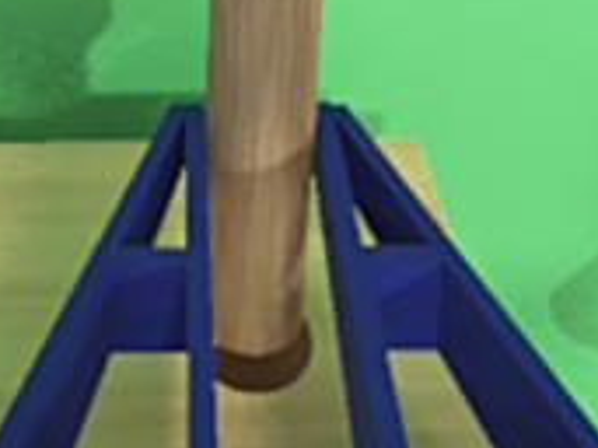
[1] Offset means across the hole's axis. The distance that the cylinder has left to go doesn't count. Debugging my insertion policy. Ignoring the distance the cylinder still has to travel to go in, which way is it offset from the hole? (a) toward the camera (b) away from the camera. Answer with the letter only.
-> b

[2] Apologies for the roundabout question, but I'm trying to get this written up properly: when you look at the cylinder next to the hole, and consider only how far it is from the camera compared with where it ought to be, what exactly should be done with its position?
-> Move it closer to the camera

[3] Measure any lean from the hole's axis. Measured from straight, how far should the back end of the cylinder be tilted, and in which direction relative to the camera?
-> 2°, away from the camera

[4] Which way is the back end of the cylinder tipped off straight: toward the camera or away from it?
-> The back end is tipped toward the camera.

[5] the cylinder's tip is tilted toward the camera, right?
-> no
